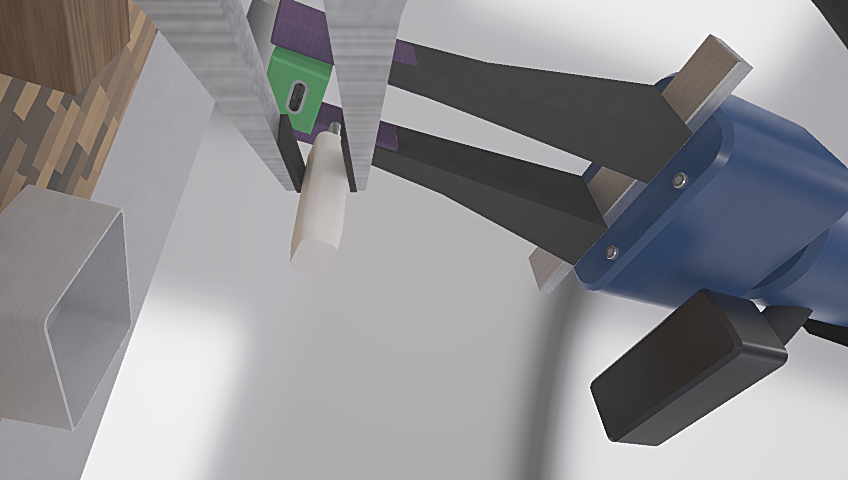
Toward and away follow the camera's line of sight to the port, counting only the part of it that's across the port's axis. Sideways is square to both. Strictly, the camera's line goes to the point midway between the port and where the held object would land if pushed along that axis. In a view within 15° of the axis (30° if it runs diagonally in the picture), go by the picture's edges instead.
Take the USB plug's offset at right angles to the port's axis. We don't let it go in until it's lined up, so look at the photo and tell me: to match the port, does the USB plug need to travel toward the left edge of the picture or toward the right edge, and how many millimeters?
Toward the left edge, 10.6 mm
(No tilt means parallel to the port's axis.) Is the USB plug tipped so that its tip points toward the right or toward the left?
Its tip points toward the left.
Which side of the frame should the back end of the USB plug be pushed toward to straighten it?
Left
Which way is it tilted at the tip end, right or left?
left
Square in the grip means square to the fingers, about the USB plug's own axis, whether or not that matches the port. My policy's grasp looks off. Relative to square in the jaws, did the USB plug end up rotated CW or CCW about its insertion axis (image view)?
CW
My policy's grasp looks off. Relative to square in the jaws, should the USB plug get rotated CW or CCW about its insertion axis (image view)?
CCW
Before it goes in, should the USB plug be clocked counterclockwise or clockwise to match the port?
counterclockwise
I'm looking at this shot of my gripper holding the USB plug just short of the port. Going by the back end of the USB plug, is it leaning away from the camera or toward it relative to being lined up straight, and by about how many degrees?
Away from the camera, 2°
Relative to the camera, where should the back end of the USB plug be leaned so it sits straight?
Toward the camera
